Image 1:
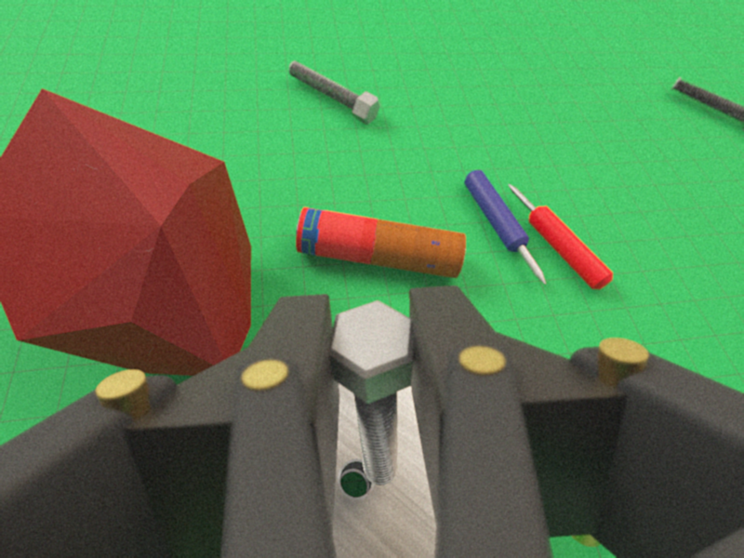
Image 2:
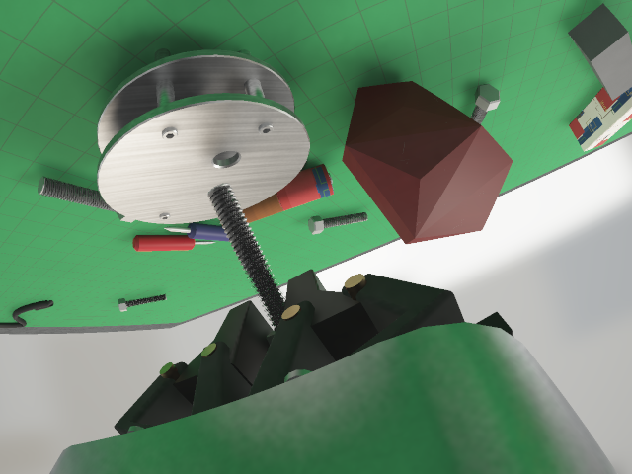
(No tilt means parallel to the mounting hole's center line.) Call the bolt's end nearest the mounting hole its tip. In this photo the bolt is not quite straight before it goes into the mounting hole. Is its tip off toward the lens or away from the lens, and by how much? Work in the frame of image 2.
Toward the lens, 9°
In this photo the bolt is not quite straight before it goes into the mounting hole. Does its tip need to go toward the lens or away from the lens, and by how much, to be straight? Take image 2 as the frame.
Away from the lens, 9°
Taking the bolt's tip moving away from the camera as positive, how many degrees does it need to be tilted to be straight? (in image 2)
9°
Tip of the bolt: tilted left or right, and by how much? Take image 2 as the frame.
Left by 11°
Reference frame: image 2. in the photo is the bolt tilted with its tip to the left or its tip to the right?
left
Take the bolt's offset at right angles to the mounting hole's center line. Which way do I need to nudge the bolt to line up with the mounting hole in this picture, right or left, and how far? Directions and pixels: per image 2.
Right, 4.4 mm
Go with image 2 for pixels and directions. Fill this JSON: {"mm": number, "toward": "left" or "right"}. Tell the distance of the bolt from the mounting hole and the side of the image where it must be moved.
{"mm": 4.4, "toward": "right"}
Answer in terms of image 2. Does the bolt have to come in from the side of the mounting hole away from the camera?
Yes
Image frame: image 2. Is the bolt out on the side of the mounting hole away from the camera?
Yes
